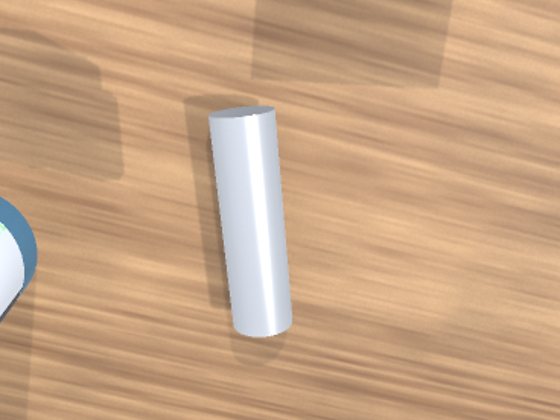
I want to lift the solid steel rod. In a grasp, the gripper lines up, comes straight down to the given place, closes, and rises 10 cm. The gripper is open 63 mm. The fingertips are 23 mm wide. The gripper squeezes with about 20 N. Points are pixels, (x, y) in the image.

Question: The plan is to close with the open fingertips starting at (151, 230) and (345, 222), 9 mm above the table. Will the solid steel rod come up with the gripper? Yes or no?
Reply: Yes
